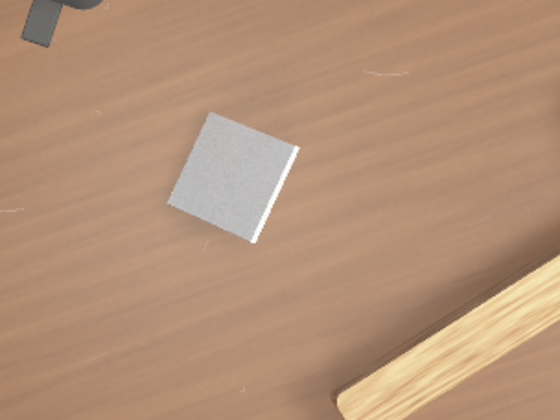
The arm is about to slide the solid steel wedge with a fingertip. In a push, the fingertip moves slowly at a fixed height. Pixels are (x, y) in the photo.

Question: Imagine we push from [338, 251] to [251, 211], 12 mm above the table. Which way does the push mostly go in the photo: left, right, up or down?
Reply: left

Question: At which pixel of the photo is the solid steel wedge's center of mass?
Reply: [242, 181]

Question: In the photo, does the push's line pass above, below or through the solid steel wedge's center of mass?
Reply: Below it

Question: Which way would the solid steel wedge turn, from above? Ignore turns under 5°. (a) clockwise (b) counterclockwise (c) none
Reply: a
